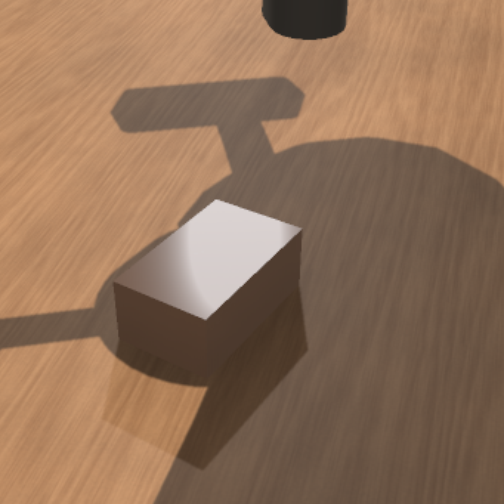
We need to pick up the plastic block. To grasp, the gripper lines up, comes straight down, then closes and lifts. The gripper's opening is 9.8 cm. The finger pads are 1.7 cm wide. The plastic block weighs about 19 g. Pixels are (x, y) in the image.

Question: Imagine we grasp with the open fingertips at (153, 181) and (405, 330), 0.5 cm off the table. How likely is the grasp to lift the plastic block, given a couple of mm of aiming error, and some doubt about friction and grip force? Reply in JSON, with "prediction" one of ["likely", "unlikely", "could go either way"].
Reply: {"prediction": "unlikely"}
